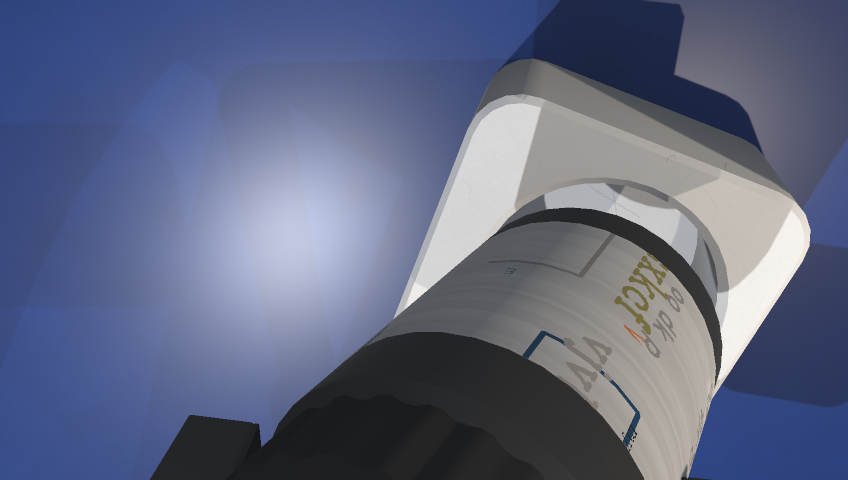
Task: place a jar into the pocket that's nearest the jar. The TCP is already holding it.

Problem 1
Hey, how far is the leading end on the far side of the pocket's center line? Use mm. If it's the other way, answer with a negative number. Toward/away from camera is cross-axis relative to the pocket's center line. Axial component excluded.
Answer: -6.4
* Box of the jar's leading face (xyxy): [473, 215, 711, 435]
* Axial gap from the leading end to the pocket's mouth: 25.7 mm
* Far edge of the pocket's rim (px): [597, 395]
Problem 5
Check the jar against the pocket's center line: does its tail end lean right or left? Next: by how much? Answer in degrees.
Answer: 16.8° left
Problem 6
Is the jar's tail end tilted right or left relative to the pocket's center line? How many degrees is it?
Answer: 16.8° left
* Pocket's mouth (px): [594, 297]
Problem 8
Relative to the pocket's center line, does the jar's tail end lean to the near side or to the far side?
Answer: Near side
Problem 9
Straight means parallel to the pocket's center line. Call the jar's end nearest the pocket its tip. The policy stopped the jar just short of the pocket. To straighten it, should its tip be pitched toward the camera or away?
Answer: Its tip should be pitched toward the camera.
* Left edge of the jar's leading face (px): [474, 315]
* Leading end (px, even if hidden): [584, 329]
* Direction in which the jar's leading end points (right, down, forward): [0.46, -0.33, 0.82]
